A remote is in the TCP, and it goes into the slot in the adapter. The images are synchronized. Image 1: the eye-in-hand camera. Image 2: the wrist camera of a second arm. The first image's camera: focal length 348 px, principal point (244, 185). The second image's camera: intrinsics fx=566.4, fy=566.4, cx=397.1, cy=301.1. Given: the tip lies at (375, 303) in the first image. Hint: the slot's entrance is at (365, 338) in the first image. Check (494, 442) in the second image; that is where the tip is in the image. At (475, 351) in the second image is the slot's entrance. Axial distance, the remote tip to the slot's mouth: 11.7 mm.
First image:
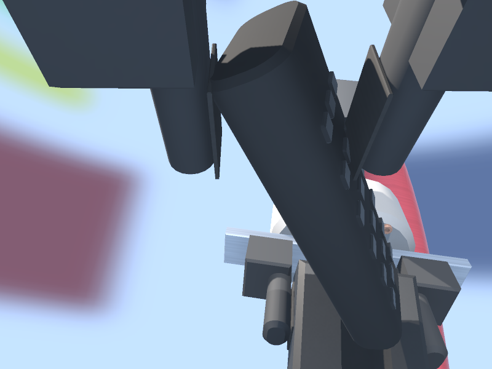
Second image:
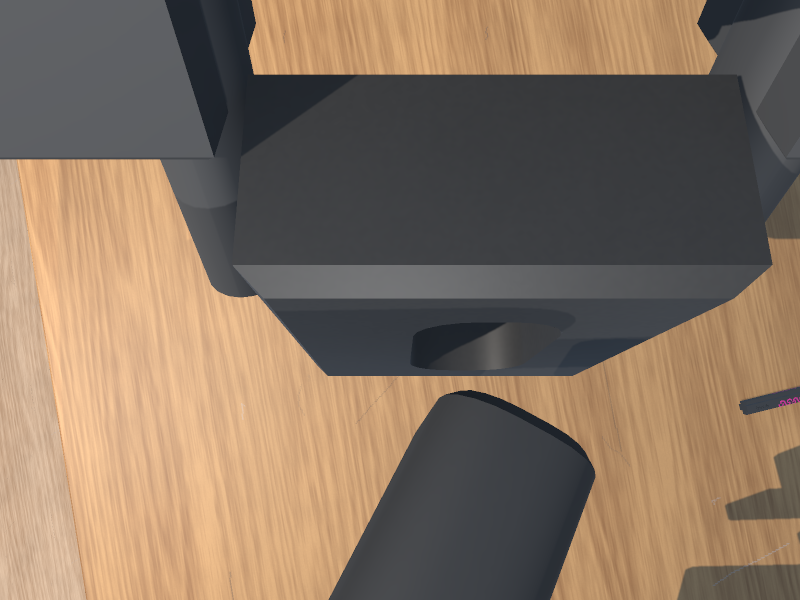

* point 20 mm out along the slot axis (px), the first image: (384, 322)
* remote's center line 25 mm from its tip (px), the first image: (356, 260)
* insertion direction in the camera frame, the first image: [-0.01, 0.60, 0.80]
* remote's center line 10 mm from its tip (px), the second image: (454, 529)
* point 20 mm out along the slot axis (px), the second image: (481, 516)
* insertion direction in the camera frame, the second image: [0.00, -0.96, 0.27]
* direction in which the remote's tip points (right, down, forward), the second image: [0.47, -0.79, 0.39]
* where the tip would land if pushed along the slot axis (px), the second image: (489, 337)
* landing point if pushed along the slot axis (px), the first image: (365, 314)
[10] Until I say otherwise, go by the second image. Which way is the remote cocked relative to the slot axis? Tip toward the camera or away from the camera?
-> away
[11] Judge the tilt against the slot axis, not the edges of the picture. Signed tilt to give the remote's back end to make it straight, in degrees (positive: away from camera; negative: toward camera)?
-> +15°
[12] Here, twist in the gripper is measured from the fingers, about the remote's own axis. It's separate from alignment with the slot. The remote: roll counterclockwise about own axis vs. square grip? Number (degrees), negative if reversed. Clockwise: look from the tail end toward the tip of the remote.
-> -15
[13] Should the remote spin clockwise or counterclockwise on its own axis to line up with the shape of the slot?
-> counterclockwise
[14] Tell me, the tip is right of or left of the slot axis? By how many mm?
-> 2 mm right
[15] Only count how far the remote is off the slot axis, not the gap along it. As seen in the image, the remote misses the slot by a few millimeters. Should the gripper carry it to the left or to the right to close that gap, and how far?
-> To the left, 2 mm
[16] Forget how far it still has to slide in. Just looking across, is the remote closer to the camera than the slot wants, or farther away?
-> closer
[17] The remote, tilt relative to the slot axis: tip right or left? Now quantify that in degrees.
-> 26 degrees right
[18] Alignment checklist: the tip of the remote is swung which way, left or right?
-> right
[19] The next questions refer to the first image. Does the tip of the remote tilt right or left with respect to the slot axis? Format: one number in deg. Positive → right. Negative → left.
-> 26
